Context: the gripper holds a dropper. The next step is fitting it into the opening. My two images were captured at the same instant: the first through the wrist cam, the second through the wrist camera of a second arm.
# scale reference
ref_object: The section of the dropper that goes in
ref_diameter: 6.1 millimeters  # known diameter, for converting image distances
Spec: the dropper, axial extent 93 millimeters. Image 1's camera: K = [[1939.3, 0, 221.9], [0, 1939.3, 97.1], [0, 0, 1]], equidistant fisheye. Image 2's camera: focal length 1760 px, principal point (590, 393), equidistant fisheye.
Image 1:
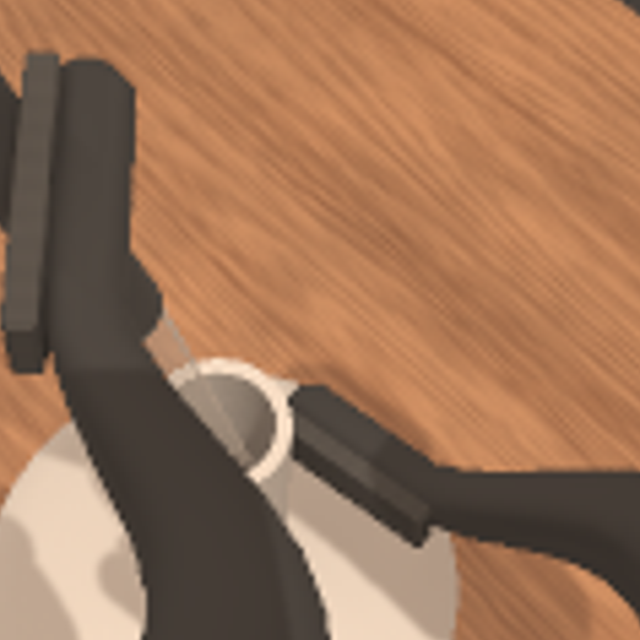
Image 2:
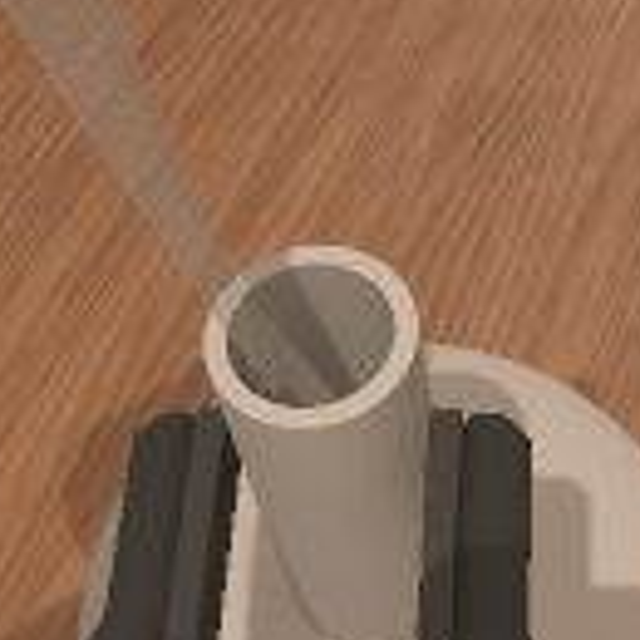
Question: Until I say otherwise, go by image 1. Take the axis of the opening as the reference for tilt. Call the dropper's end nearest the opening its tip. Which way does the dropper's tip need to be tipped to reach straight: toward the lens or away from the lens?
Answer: Toward the lens, by 4.3°.
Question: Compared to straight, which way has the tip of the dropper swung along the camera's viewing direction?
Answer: Away from the camera
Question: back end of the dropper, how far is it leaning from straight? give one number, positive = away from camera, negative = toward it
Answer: -4.3°
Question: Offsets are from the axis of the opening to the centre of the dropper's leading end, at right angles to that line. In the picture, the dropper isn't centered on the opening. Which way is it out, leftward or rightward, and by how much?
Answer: Rightward, 2.8 mm
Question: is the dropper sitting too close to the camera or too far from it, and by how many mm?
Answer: too close to the camera, 4.8 mm
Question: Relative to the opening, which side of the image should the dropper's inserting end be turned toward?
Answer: Left
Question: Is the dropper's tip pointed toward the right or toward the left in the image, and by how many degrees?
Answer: Toward the right, 15.2°
